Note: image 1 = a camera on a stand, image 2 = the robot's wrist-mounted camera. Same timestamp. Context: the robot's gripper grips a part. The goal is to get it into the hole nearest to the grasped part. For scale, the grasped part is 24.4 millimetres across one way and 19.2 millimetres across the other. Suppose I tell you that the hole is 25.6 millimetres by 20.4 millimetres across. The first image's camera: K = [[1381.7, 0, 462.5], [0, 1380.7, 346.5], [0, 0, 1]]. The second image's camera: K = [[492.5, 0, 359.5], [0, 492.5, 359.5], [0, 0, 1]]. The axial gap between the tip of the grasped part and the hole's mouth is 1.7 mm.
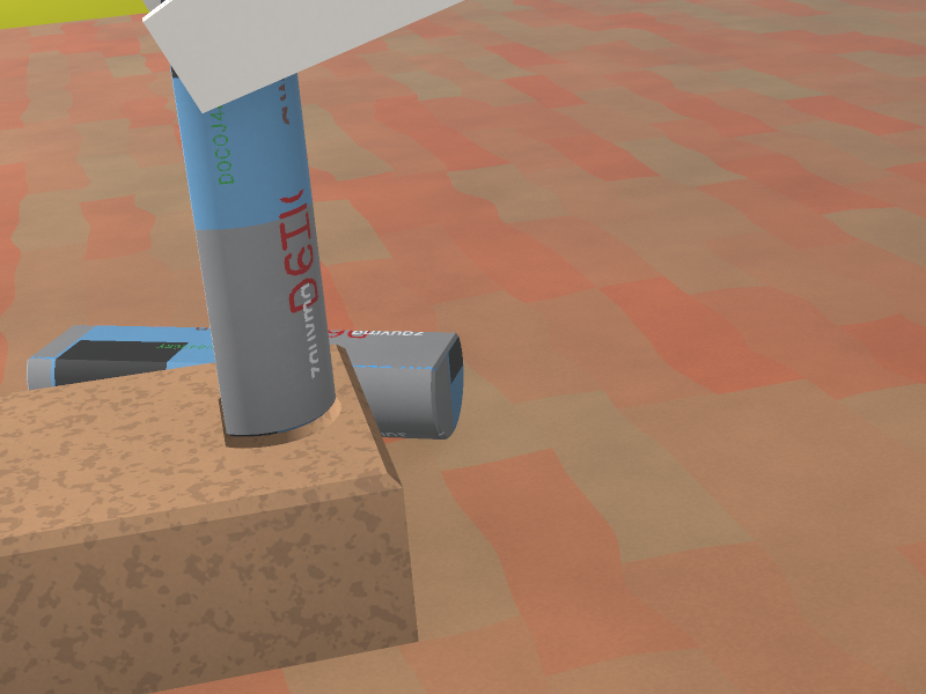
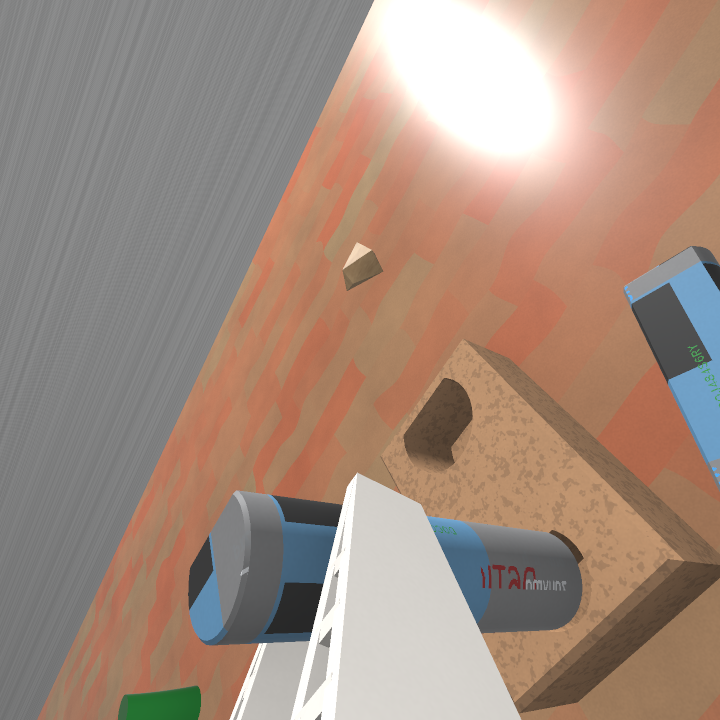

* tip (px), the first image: x=264, y=407
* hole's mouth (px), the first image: x=266, y=414
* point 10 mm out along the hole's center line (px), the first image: x=258, y=360
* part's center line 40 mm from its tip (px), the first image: x=232, y=178
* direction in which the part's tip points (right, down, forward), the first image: [0.07, 0.93, 0.37]
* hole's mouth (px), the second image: x=545, y=578
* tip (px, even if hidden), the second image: x=540, y=578
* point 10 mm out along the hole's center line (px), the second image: x=523, y=576
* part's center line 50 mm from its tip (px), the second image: x=401, y=571
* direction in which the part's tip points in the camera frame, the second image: [0.80, 0.27, 0.54]
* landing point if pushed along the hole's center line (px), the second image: x=544, y=578
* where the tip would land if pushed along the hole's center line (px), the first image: x=265, y=416
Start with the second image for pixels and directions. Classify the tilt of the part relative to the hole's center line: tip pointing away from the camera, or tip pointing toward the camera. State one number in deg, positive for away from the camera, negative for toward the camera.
0
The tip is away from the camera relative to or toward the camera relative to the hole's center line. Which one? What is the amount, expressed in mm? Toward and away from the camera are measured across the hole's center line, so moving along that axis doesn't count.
away, 0.4 mm
